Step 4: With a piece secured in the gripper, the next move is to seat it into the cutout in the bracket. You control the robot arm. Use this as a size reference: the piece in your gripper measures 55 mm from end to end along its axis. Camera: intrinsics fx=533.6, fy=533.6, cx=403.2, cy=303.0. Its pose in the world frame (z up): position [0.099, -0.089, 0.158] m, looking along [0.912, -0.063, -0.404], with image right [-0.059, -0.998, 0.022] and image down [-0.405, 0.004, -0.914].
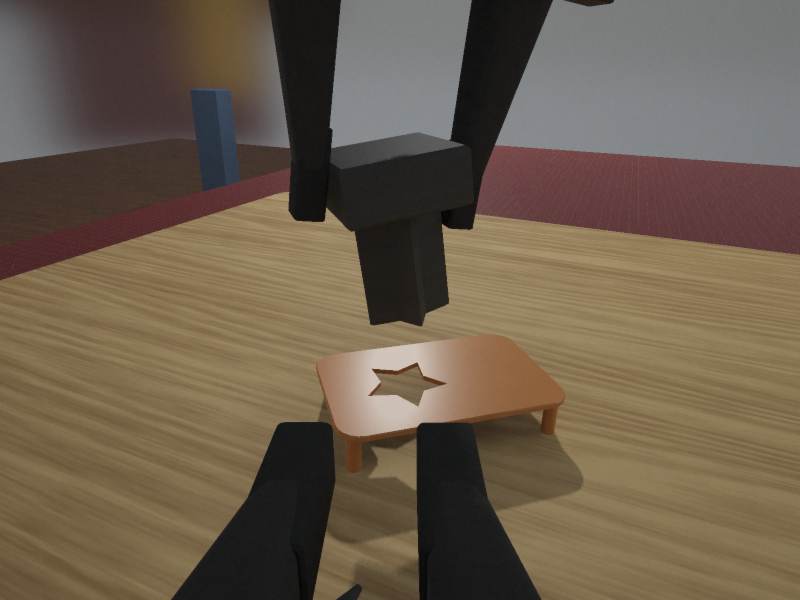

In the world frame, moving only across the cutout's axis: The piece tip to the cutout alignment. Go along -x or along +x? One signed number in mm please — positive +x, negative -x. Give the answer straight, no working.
0
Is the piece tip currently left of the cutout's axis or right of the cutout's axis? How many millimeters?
0 mm
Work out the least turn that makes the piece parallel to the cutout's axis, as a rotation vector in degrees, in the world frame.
[8, 2, 0]
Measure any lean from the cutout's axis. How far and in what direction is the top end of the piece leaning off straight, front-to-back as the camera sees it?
2° toward the camera
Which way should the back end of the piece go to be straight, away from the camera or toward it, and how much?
Away from the camera, 2 degrees.
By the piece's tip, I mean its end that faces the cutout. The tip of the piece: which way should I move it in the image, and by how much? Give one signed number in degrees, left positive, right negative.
8°
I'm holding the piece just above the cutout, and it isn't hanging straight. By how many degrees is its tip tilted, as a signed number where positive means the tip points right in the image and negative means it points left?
8°
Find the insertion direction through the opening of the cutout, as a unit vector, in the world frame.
[0.00, 0.00, -1.00]
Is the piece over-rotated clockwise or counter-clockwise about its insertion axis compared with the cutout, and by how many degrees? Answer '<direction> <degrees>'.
counter-clockwise 3
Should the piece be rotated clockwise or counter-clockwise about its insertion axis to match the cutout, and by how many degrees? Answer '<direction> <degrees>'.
clockwise 3
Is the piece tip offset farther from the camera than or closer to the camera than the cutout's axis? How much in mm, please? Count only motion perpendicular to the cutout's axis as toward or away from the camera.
0 mm
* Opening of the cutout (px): (404, 382)
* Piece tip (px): (406, 310)
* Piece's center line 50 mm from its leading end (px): (386, 163)
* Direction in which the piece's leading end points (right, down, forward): [0.12, 0.89, 0.44]
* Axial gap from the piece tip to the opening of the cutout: 29 mm
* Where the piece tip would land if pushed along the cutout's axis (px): (404, 382)
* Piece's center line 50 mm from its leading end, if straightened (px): (410, 161)
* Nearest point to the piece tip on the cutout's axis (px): (406, 311)
